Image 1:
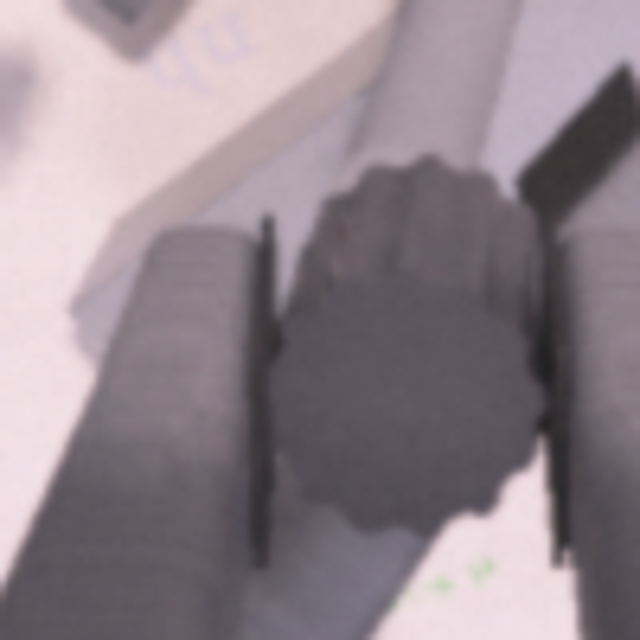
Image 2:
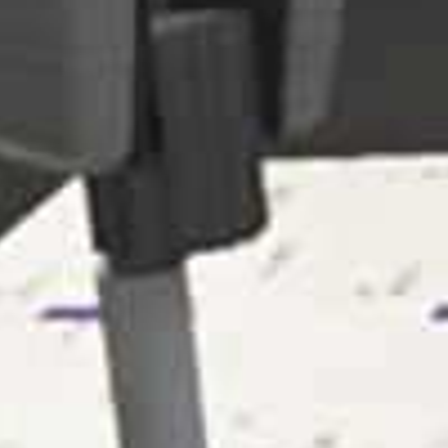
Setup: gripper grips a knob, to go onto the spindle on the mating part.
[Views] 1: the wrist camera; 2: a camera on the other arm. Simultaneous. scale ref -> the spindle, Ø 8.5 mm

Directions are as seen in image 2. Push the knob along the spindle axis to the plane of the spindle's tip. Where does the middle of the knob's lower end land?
[182, 260]

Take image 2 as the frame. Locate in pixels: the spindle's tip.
[139, 262]

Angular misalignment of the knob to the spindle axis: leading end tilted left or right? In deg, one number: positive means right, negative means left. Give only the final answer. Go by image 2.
0

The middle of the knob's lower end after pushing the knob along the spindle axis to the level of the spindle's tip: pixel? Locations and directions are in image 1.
[430, 262]

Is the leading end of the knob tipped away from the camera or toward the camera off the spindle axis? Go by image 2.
toward

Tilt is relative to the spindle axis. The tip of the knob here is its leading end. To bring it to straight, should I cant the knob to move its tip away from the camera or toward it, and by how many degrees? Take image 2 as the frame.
Tip away from the camera, 5°

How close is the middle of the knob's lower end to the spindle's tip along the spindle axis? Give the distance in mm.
2.0 mm

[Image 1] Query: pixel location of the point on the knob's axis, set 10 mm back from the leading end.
[413, 344]

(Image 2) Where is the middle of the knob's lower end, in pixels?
[180, 239]

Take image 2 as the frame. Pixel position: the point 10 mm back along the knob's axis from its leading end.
[166, 123]

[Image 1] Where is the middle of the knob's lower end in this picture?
[426, 276]

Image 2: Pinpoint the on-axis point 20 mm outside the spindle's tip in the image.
[109, 33]

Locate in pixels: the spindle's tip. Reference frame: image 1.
[398, 208]

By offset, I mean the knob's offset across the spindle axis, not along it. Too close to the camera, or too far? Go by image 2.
Too close.

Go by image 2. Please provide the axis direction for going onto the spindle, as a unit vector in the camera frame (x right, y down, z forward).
[0.15, 0.91, 0.38]
